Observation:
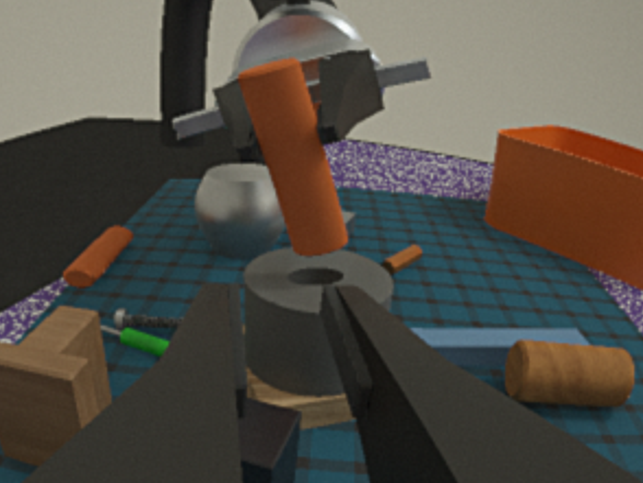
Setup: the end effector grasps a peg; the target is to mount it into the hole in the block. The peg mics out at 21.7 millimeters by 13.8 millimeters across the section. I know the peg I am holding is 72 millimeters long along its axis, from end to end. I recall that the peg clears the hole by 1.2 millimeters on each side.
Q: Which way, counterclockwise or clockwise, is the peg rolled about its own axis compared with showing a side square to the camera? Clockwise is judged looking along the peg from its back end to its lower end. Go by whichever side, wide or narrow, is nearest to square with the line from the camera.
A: clockwise

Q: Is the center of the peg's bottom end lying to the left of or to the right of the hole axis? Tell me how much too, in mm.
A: right, 1 mm

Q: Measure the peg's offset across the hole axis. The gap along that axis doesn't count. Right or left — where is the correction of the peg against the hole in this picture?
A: Left

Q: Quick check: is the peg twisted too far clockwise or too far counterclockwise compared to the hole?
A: clockwise

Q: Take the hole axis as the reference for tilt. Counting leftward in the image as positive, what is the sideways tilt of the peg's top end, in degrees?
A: 17°

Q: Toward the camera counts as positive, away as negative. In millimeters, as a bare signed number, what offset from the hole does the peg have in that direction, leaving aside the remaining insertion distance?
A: 4

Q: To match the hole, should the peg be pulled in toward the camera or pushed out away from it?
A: Pushed out

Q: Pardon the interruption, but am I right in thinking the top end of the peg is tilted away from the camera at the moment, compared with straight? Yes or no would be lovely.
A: No

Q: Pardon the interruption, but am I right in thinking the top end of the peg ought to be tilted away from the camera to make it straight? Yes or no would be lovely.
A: Yes
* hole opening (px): [315, 276]
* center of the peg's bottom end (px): [321, 247]
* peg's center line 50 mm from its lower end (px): [285, 125]
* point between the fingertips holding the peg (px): [287, 144]
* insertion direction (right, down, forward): [0.02, 0.87, 0.49]
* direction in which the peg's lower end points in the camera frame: [0.33, 0.79, 0.52]
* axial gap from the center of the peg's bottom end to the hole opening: 14 mm
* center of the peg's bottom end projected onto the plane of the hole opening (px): [318, 280]
